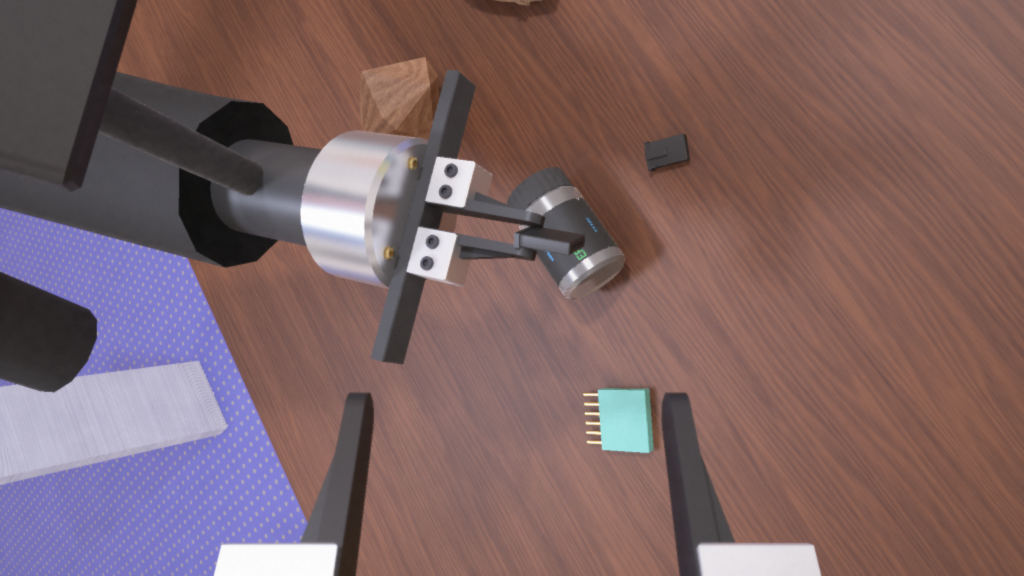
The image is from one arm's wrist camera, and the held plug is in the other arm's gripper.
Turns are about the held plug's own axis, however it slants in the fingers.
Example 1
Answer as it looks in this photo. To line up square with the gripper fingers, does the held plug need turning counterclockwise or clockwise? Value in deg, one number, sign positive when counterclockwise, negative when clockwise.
-26
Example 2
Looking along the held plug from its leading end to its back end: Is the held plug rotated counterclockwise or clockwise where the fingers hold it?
Counterclockwise
